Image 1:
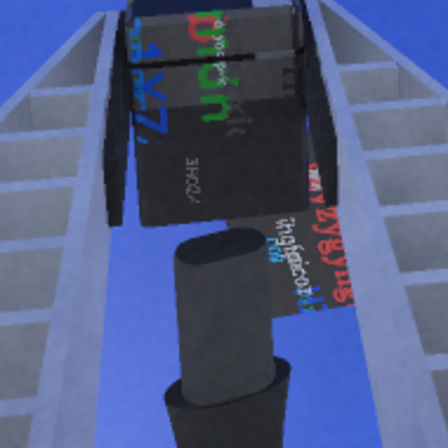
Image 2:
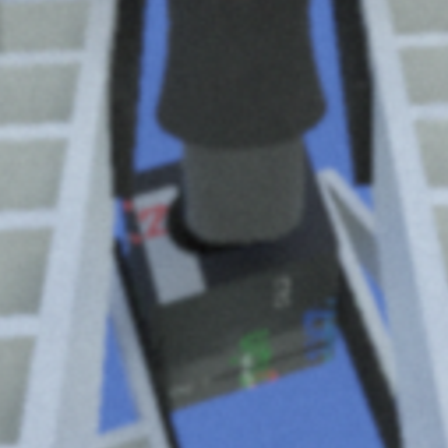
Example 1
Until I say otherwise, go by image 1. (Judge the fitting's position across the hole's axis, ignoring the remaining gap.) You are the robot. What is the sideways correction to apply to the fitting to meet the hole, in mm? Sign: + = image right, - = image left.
+1 mm
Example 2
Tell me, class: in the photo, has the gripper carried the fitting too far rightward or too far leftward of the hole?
It has carried it too far leftward.
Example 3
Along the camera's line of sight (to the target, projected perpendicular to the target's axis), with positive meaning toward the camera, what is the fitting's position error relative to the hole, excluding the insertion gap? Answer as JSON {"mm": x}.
{"mm": 4}
